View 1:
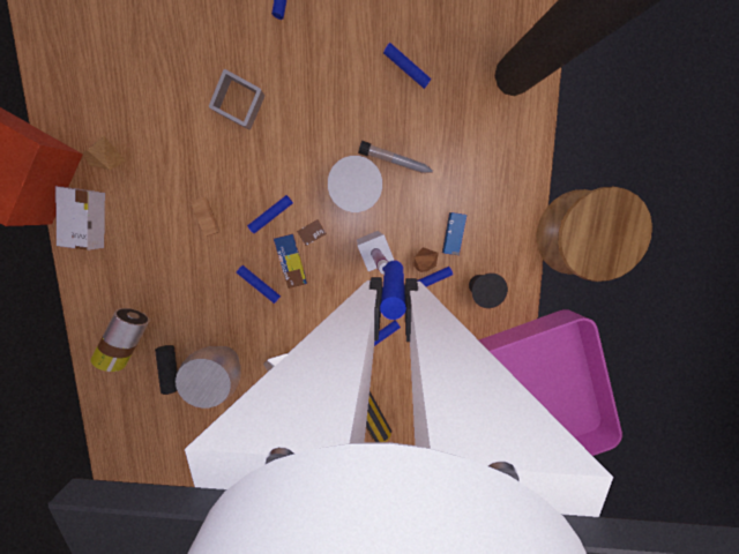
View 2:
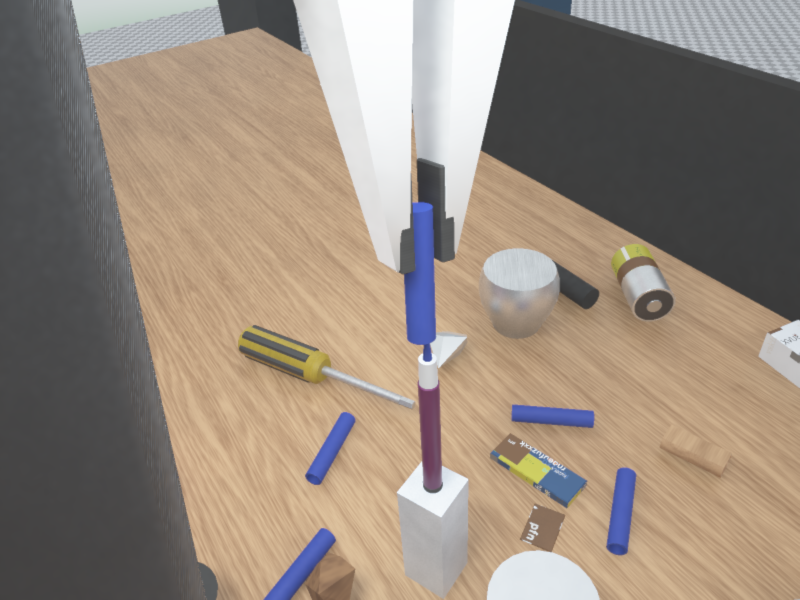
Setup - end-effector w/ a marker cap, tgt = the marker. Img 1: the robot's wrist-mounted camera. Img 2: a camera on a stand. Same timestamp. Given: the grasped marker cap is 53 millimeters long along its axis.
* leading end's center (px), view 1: (393, 268)
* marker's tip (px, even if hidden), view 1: (386, 271)
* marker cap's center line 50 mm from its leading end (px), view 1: (393, 305)
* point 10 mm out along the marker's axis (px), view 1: (388, 274)
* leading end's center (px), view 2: (421, 338)
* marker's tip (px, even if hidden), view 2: (426, 342)
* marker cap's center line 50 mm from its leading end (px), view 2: (416, 216)
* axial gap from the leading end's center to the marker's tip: 5.9 mm
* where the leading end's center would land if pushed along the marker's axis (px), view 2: (422, 349)
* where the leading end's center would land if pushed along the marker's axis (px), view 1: (392, 267)
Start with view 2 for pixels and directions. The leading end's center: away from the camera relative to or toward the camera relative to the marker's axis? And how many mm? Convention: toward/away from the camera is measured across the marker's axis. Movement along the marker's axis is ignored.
toward, 4.1 mm
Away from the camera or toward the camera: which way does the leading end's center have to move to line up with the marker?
away
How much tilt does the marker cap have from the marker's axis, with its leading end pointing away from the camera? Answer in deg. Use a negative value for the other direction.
-13
